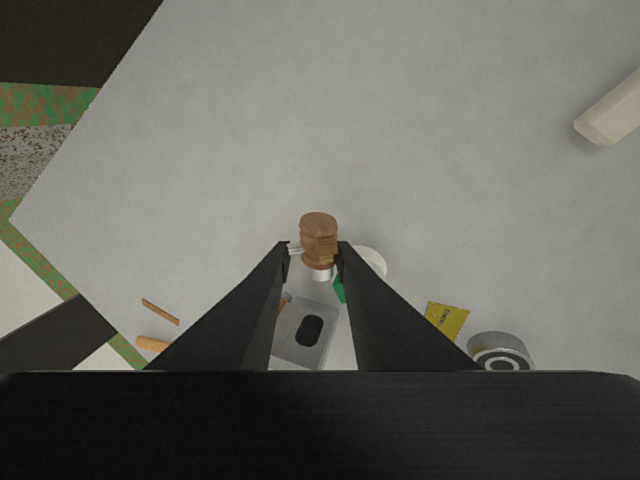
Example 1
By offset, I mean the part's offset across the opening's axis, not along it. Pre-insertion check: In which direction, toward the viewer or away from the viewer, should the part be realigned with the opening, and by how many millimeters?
Toward the viewer, 2.6 mm

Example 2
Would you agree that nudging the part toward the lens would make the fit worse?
No

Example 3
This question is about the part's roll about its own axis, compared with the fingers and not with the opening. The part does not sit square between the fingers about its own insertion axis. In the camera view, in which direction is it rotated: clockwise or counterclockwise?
Counterclockwise

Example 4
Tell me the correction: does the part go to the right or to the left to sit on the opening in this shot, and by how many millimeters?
To the left, 3.4 millimeters

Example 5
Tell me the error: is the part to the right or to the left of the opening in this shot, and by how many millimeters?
To the right, 3.4 millimeters

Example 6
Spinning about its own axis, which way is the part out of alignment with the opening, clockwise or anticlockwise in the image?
It's out anticlockwise.

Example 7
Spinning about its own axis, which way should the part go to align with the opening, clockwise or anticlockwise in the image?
It should go clockwise.

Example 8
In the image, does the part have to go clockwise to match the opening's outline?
Yes.

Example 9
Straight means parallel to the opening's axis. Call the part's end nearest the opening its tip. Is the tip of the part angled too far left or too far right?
Too far right

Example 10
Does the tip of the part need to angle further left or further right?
Further left

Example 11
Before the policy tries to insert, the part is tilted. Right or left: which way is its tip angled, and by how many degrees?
Right, 5 degrees
